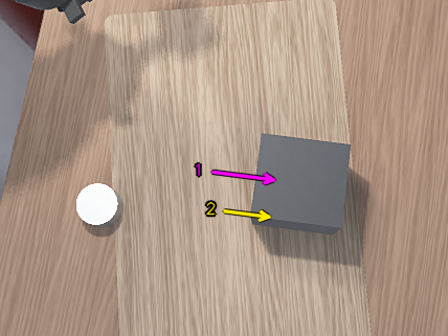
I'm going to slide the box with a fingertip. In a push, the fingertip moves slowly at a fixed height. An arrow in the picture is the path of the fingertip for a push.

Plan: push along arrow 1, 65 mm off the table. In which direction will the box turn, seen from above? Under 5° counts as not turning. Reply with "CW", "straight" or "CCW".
straight
